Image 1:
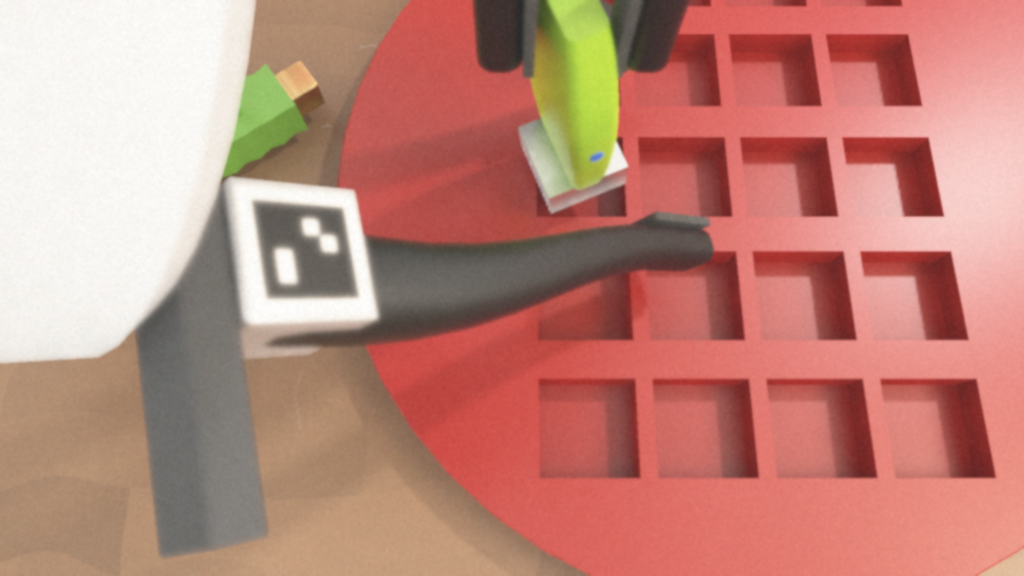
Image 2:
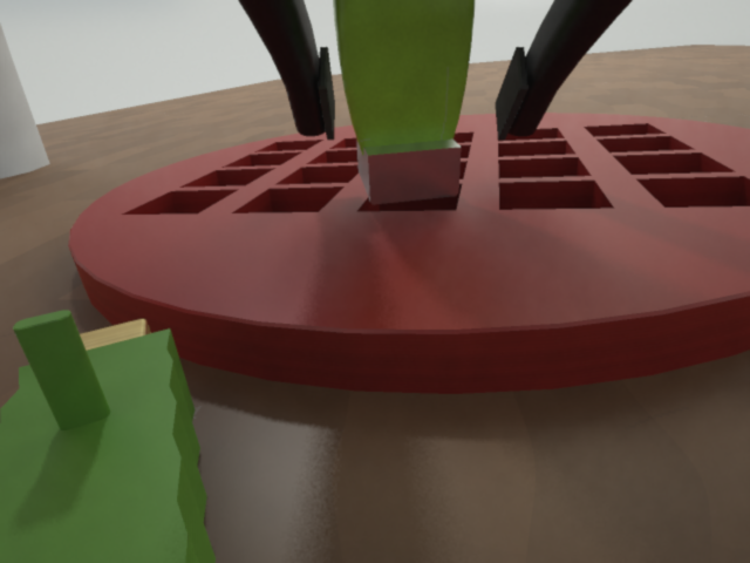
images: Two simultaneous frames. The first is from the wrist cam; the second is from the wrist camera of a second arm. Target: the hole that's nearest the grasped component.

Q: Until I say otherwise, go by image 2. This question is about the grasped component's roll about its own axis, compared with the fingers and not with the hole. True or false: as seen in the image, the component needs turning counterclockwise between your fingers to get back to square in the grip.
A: False
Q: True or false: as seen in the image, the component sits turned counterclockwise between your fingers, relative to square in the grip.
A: True
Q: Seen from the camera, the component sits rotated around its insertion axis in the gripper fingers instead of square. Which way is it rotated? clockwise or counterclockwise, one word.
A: counterclockwise
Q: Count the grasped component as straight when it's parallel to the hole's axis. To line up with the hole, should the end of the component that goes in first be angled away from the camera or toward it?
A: toward
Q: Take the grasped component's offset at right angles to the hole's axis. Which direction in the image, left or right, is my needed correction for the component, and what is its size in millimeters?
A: Right, 1.6 mm
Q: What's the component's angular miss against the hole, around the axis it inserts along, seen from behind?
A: 21 degrees counterclockwise
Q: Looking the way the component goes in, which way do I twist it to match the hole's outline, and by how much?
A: Clockwise, 21°
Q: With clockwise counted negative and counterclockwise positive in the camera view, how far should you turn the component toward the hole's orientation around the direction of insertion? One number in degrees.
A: -21°
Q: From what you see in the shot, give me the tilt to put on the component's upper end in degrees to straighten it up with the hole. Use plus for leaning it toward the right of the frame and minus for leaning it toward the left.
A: -2°
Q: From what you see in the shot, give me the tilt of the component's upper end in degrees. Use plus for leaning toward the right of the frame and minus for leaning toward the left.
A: 2°
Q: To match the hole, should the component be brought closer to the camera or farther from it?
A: Farther
